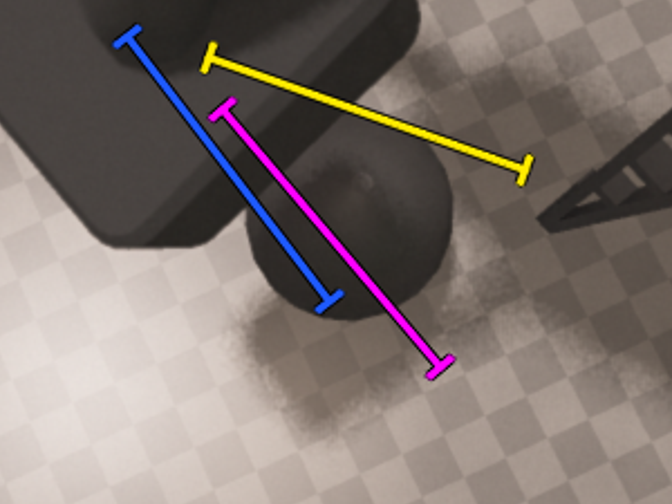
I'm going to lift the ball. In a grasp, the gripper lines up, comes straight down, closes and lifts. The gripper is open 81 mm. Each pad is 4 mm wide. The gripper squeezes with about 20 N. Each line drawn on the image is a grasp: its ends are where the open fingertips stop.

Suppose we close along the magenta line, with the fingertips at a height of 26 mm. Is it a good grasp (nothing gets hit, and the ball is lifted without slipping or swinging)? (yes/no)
yes
